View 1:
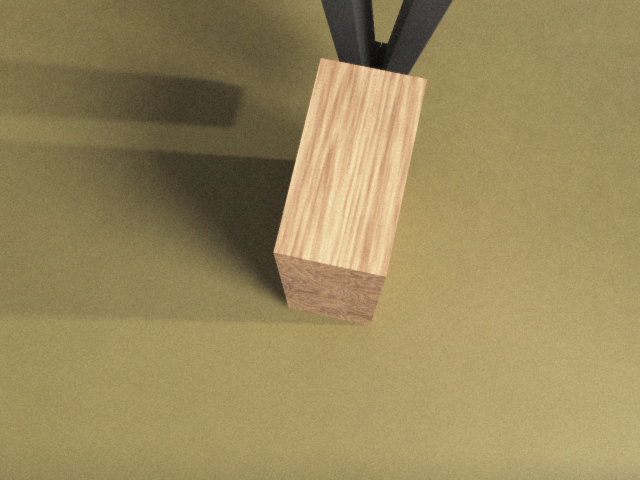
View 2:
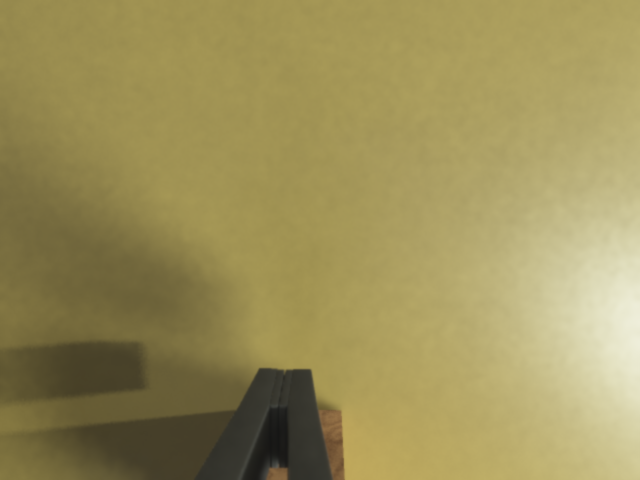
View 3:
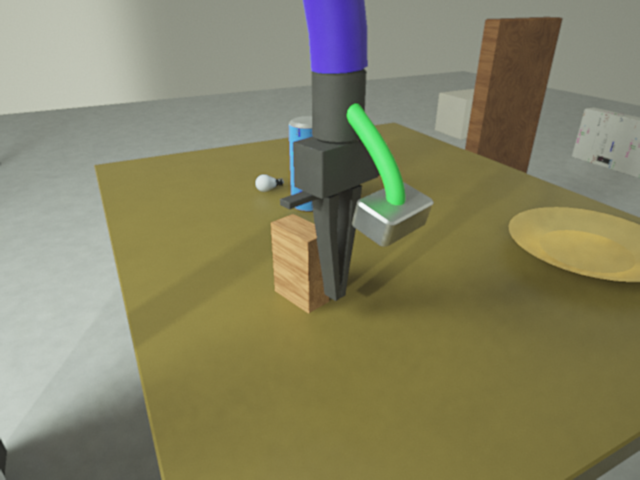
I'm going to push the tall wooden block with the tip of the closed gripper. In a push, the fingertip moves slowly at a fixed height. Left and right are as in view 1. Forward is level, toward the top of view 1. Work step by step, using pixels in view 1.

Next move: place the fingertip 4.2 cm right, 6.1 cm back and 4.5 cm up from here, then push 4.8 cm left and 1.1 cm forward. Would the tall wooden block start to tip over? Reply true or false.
Center of mass: (348, 208)
Path: (538, 219) to (365, 183)
The push is 7.2 cm up, and the edge of the base is 1.5 cm past the center of mass.
Tipping takes table friction over about 0.2, and most tables have more.
Answer: true
